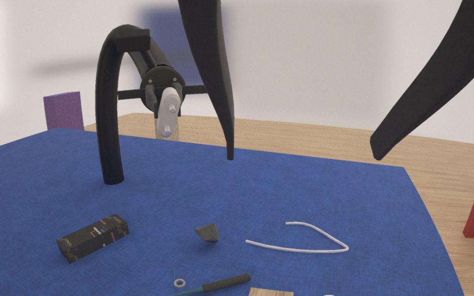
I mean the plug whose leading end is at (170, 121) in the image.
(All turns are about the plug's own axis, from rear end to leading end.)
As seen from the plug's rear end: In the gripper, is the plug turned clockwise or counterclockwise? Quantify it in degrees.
counterclockwise, 16.5°
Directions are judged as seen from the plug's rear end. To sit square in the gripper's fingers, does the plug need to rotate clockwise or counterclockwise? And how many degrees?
clockwise, 16.5°
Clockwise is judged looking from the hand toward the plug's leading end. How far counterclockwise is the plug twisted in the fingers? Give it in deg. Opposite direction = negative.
16.5
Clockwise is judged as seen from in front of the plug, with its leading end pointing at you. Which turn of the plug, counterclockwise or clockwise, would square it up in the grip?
counterclockwise
